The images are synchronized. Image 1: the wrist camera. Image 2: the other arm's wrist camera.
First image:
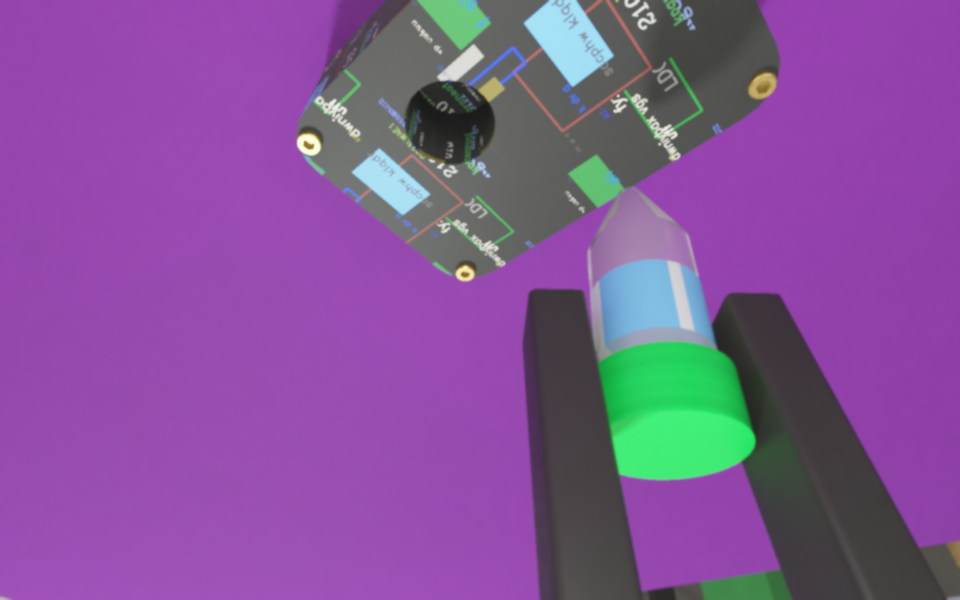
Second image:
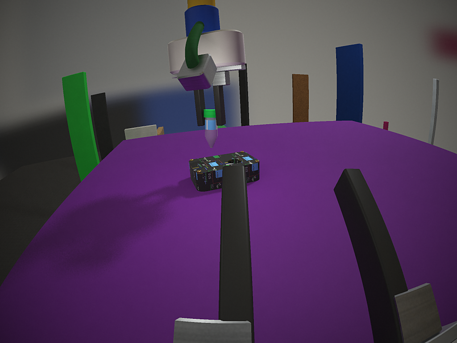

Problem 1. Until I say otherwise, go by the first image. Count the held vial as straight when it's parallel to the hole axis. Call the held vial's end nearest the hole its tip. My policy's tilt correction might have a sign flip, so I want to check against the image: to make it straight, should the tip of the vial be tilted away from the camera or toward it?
The tip should be tilted away from the camera.
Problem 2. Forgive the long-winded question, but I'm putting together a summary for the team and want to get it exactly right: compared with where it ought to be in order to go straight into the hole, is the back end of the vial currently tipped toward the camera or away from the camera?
Away
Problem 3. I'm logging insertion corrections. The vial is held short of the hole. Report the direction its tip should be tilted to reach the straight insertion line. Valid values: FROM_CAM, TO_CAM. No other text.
FROM_CAM
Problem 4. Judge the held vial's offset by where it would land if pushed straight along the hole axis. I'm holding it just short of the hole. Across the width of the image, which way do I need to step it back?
To the left.
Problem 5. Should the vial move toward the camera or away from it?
toward
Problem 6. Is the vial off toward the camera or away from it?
away
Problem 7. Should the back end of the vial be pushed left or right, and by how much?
Right, 3°
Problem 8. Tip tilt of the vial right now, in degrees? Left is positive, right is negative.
-3°
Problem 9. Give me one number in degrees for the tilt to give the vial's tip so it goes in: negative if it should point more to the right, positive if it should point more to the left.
+3°
